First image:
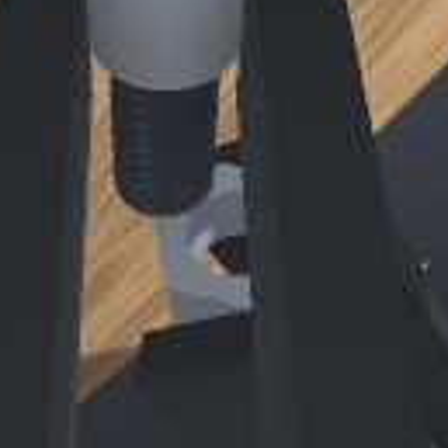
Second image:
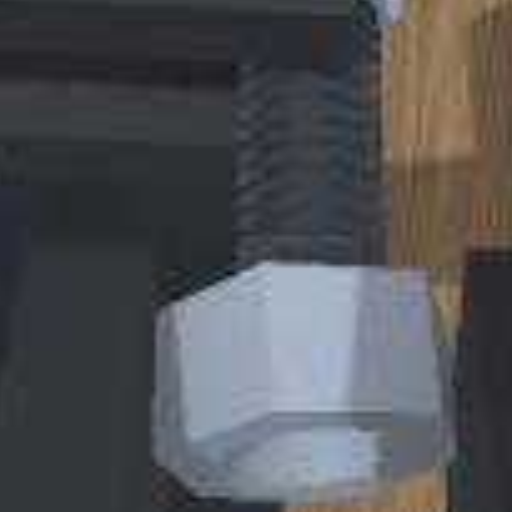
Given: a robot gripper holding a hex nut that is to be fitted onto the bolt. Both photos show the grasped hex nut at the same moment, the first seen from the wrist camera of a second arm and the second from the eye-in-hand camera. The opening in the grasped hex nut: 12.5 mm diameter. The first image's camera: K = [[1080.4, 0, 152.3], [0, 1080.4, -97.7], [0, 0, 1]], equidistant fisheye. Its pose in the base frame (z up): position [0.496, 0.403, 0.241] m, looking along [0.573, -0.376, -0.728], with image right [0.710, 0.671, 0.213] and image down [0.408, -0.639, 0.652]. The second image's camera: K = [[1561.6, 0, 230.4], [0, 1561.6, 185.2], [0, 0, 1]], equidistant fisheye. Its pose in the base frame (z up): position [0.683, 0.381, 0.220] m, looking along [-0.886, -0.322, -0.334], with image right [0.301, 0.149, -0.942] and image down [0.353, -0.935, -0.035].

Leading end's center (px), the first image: [239, 232]
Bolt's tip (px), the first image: [163, 180]
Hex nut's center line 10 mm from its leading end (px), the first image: [240, 274]
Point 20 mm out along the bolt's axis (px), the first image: [162, 278]
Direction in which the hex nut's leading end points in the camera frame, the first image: [-0.09, -0.77, -0.63]
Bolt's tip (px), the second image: [312, 269]
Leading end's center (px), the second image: [301, 320]
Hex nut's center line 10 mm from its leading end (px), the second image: [313, 456]
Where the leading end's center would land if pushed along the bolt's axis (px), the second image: [301, 225]
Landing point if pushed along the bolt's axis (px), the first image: [242, 195]
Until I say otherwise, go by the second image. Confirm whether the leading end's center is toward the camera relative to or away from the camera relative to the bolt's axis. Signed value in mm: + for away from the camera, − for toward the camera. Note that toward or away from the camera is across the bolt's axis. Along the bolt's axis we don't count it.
-9.3
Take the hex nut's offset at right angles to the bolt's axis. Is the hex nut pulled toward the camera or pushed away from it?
pulled
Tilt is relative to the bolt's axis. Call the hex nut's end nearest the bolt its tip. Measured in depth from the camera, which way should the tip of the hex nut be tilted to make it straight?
Toward the camera
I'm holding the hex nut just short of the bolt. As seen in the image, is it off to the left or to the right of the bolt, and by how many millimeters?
To the left, 0.8 mm
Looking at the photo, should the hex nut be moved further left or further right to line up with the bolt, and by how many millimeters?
Further right, 0.8 mm
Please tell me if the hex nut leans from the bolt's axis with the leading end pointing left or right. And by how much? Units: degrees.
Left, 5 deg
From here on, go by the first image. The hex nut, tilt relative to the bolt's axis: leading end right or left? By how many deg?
Left, 5 deg
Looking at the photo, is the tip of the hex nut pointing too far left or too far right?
It's pointing too far left.
